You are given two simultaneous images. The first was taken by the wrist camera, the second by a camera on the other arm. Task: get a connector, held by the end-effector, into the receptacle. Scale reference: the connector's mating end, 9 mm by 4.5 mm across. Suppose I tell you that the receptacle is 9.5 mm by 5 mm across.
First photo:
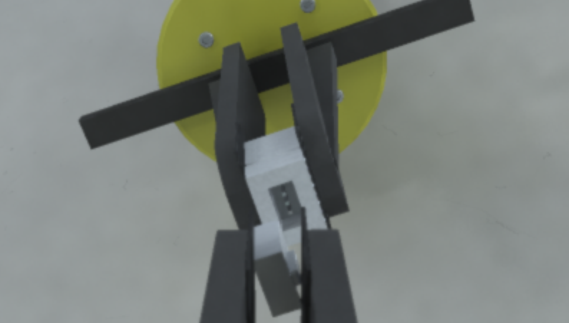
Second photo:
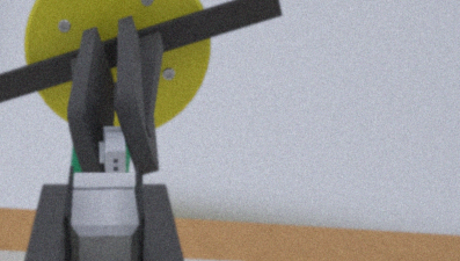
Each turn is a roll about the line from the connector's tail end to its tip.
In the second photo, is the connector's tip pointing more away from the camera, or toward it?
Toward
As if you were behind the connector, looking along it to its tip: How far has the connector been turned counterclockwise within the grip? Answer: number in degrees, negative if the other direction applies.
+18
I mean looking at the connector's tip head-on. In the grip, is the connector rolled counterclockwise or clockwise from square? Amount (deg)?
18° clockwise
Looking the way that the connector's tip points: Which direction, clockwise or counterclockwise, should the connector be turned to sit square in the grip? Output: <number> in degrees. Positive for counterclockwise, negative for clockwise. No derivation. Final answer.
-18
